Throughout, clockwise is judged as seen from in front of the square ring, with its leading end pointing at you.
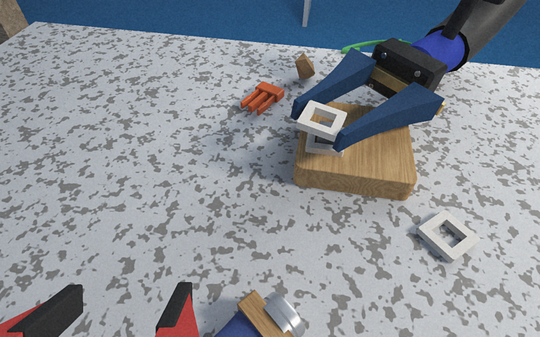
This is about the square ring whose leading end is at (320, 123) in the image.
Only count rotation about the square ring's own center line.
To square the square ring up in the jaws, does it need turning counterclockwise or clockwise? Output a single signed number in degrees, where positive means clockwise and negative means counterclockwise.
-24
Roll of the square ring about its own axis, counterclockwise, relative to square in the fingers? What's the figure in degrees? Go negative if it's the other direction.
-24
